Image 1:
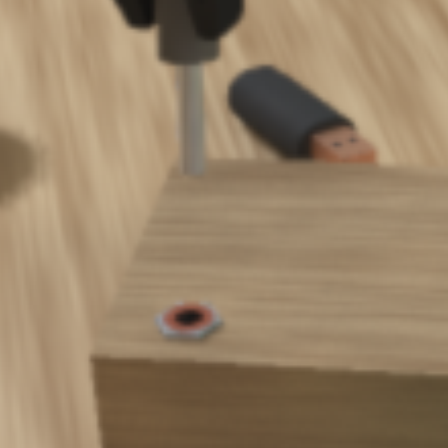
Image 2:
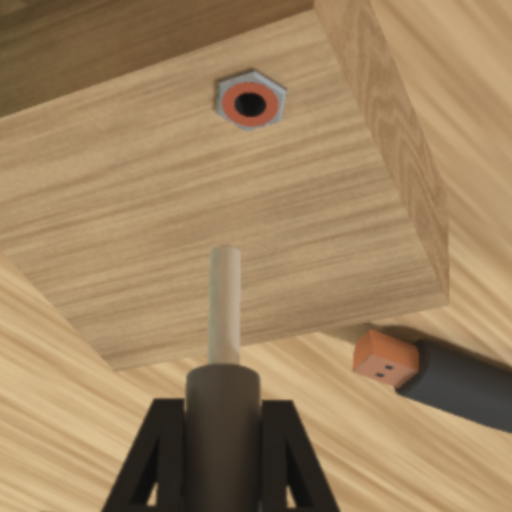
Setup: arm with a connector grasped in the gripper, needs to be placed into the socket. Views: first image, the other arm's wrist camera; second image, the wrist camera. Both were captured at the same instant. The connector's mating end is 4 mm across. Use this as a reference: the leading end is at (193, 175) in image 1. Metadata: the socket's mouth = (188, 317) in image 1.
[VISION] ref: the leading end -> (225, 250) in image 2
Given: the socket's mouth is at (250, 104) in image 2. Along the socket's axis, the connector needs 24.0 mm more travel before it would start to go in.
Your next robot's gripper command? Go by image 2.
Swing the connector's rear end 5° to the left and 9° toward the viewer, pivoting on its leading end. Shift the connector 1.0 mm to the right and 2.5 mm toward the viewer. Then slide it straight in.
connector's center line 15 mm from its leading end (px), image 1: (189, 76)
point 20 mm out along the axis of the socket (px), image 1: (179, 203)
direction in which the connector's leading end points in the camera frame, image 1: [0.01, 0.87, 0.49]
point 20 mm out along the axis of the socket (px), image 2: (237, 214)
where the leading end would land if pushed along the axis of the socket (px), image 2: (241, 117)
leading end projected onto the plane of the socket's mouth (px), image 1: (204, 312)

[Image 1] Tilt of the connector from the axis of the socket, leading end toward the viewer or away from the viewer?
toward
